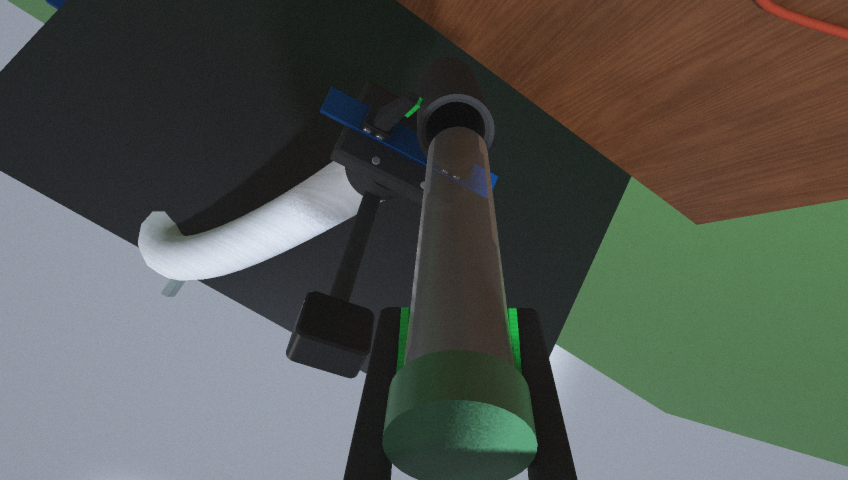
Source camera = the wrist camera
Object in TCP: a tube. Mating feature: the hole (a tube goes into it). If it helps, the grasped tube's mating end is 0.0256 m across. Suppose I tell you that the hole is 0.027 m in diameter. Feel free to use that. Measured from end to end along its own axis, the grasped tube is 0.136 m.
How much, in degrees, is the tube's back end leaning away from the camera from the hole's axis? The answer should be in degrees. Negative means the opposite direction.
2
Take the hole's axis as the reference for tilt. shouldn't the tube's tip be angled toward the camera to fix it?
no
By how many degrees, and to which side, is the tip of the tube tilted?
4° to the right
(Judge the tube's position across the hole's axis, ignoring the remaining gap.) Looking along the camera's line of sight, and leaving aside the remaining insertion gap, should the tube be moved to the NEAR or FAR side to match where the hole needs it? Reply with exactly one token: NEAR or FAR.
NEAR
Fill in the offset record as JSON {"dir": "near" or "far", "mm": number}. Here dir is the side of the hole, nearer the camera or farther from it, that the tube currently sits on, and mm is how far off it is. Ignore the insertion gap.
{"dir": "far", "mm": 5.2}
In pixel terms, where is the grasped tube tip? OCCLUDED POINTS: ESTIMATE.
[457, 154]
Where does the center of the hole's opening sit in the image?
[455, 133]
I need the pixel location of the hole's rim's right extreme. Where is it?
[485, 126]
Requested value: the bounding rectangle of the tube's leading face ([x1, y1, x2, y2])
[431, 128, 484, 177]
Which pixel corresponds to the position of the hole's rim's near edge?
[450, 103]
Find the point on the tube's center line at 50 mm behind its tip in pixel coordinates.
[457, 215]
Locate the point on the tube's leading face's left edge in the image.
[431, 158]
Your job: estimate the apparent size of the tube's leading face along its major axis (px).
53 px
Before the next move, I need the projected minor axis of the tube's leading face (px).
49 px
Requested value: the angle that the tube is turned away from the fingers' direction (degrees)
18°
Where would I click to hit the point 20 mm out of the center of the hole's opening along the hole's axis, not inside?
[458, 149]
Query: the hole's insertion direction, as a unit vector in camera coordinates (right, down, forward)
[-0.01, -0.54, 0.84]
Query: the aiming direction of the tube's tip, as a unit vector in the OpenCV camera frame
[0.06, -0.58, 0.81]
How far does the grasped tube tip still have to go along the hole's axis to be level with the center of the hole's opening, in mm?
11.6 mm
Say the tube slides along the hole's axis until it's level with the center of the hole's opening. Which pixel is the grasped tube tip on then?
[455, 144]
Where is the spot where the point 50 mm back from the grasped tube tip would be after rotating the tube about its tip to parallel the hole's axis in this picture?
[467, 209]
